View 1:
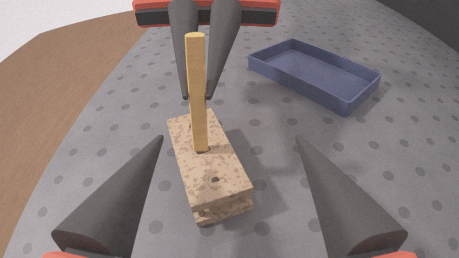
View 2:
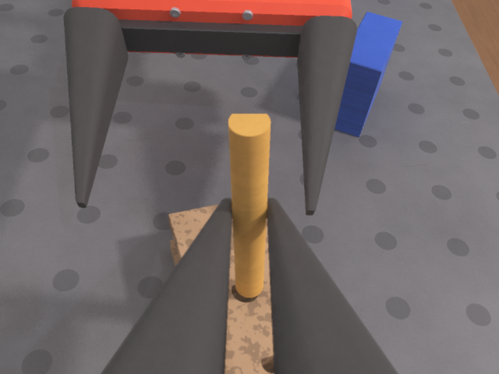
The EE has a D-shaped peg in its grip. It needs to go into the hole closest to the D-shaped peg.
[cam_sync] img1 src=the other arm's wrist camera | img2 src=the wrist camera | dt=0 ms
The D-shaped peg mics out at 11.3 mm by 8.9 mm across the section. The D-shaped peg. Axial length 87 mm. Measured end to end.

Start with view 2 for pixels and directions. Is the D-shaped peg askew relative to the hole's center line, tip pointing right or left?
right
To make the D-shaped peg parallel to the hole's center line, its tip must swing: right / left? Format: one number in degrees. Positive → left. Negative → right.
+5
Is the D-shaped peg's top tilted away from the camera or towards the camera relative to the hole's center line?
towards
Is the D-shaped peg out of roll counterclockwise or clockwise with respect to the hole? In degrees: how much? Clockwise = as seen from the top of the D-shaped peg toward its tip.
19° clockwise
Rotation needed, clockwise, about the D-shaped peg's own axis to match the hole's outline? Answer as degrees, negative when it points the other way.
-19
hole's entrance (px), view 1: (203, 149)
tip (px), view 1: (200, 148)
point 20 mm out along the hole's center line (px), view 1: (199, 130)
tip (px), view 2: (249, 284)
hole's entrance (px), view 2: (245, 289)
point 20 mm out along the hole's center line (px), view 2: (249, 262)
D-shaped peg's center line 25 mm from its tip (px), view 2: (249, 250)
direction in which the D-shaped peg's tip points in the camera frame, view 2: [0.00, 0.65, 0.76]
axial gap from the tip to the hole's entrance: 3 mm
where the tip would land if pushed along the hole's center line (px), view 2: (248, 288)
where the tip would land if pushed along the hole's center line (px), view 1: (201, 150)
